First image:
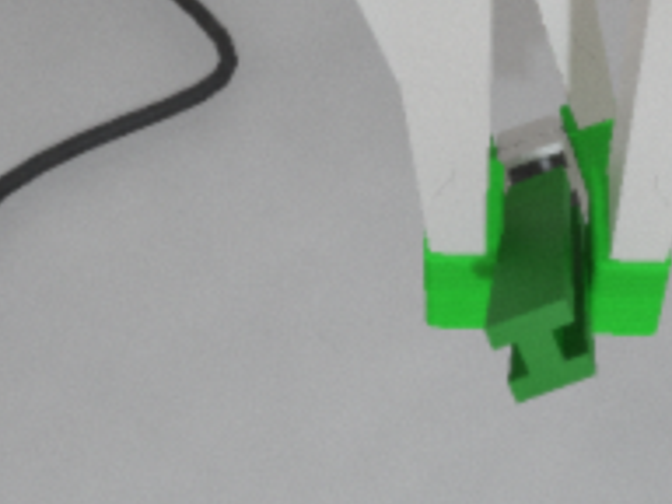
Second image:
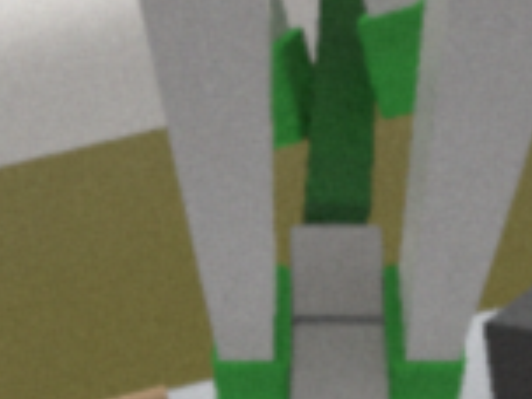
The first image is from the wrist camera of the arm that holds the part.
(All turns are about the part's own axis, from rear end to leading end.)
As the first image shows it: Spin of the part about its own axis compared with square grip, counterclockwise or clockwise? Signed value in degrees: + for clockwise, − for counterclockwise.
-25
